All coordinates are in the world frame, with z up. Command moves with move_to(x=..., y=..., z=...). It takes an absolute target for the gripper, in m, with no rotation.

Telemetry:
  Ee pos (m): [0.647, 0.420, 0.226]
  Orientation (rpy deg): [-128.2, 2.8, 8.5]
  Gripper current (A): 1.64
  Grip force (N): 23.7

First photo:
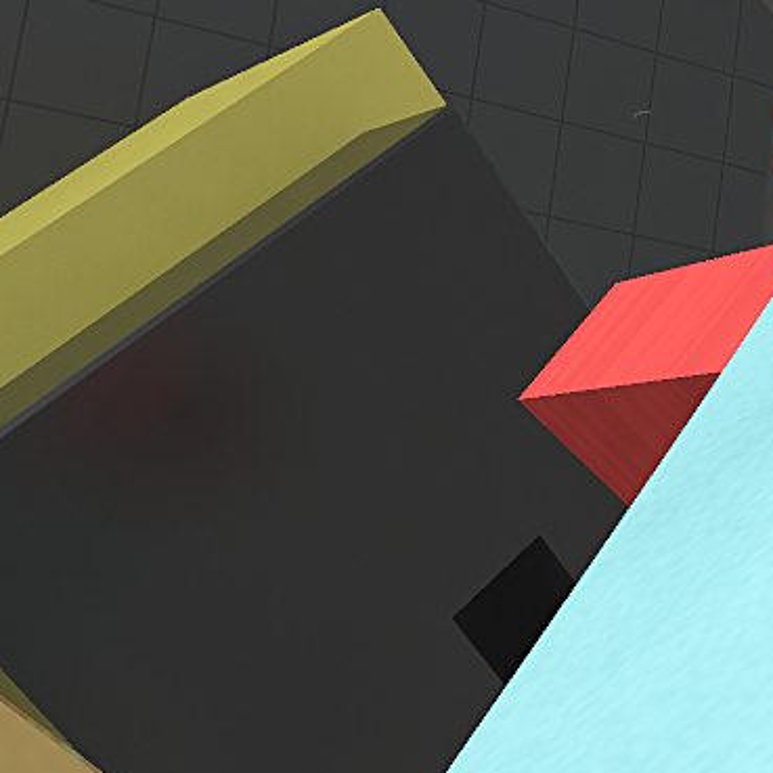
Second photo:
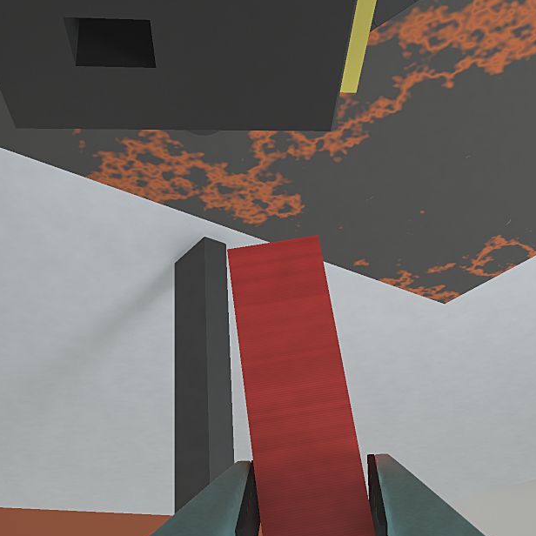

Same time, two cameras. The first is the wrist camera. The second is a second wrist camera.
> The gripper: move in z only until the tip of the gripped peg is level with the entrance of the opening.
move_to(x=0.647, y=0.420, z=0.156)
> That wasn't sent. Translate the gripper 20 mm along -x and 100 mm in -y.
move_to(x=0.627, y=0.320, z=0.226)
